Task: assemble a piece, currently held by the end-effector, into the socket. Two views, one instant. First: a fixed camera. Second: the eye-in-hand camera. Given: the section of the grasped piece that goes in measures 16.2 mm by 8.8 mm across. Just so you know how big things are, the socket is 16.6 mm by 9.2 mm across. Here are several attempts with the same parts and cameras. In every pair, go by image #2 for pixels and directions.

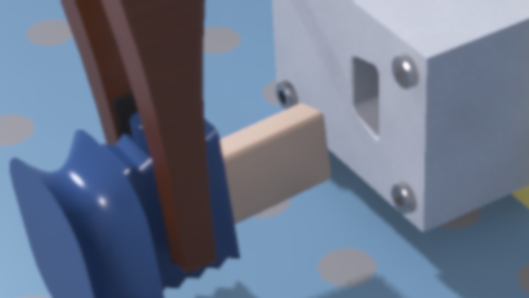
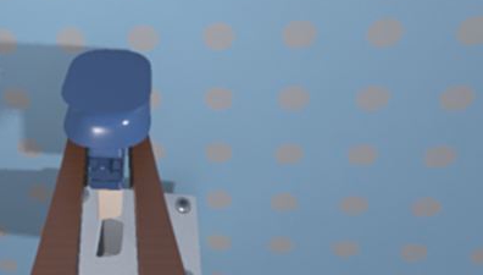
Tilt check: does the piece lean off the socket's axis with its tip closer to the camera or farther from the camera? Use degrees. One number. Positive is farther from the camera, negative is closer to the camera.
-3.2
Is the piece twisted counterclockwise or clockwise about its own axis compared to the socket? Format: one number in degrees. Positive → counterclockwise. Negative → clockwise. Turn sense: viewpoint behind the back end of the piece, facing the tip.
2.4
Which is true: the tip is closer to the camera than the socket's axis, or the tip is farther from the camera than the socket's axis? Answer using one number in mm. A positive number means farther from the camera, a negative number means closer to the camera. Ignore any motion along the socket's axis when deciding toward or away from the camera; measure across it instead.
5.2
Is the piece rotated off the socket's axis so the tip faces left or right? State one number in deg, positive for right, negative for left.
-0.3
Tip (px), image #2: (111, 202)
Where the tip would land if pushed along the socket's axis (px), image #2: (111, 223)

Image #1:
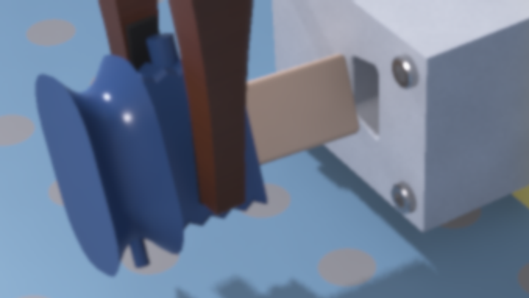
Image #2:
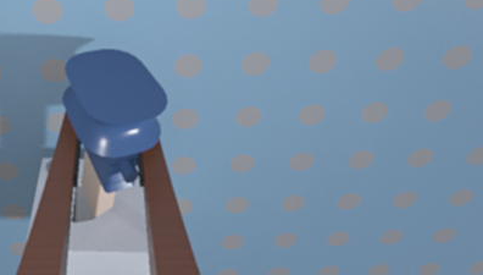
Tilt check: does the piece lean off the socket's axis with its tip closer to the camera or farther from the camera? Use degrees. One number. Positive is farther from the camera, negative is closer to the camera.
1.3
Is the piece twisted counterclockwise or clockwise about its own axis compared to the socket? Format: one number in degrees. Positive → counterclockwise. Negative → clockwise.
23.8
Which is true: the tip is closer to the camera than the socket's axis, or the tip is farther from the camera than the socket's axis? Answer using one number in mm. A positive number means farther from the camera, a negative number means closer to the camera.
1.1
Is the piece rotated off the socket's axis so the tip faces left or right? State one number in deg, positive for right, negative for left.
-3.8
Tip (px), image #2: (97, 196)
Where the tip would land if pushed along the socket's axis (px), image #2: (97, 200)

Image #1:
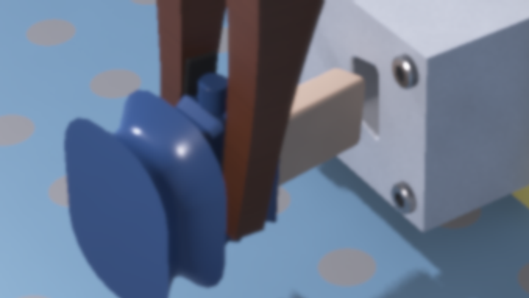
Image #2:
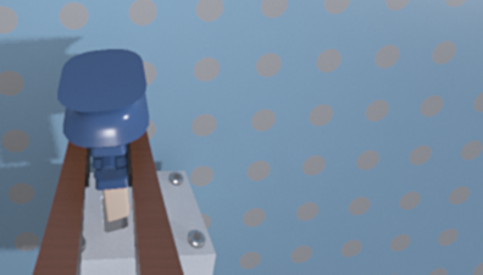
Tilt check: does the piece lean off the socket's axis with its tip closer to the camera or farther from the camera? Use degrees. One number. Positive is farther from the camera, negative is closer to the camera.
3.6
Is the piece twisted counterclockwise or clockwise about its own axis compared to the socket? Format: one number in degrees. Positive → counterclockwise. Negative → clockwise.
-4.9
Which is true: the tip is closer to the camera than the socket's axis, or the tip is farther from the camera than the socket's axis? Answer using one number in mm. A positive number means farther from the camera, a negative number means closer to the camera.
1.4
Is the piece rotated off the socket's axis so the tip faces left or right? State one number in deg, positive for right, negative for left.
8.9
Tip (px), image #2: (117, 203)
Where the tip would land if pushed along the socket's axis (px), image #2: (117, 209)

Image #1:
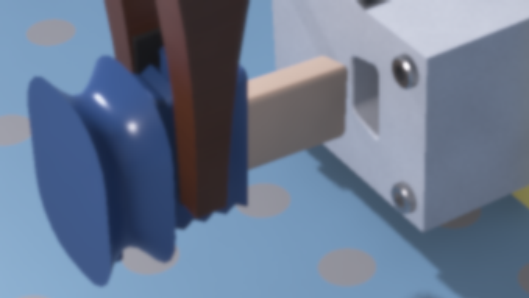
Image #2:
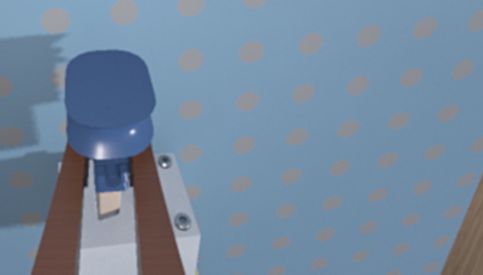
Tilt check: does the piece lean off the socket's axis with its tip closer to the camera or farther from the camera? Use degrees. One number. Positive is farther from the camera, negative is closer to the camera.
2.9
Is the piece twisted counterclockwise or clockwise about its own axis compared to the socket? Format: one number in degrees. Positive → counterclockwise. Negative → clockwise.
-1.5
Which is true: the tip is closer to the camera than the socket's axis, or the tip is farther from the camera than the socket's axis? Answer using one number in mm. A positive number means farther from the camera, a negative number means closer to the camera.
-3.2
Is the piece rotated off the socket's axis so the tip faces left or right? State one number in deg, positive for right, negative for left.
0.0
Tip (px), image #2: (108, 194)
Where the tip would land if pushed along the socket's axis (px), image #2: (108, 207)

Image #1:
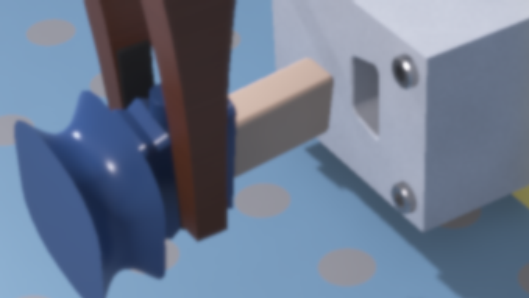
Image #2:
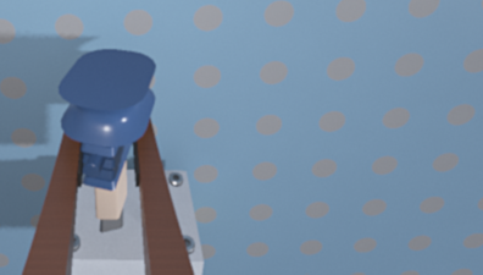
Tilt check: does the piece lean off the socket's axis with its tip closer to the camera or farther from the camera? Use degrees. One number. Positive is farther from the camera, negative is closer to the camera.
-4.2
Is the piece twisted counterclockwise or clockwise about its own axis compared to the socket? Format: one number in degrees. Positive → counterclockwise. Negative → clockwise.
-15.9
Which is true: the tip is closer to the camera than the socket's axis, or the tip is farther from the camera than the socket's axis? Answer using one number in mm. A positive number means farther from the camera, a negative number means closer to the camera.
-4.5
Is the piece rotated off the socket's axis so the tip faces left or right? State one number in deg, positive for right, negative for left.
1.5
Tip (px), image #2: (112, 204)
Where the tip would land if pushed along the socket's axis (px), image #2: (112, 222)

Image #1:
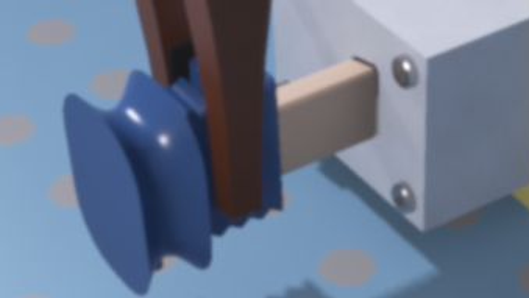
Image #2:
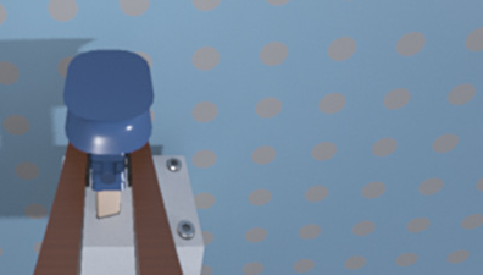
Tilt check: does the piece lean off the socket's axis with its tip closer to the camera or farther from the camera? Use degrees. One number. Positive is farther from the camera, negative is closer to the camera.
0.0
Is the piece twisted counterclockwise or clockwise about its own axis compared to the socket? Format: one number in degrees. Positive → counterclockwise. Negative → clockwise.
0.0
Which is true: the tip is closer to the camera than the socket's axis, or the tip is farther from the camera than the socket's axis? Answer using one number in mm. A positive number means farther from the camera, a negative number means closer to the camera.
0.0
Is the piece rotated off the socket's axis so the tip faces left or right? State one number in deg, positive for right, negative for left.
0.0
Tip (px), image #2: (108, 198)
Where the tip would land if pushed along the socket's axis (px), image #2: (108, 198)
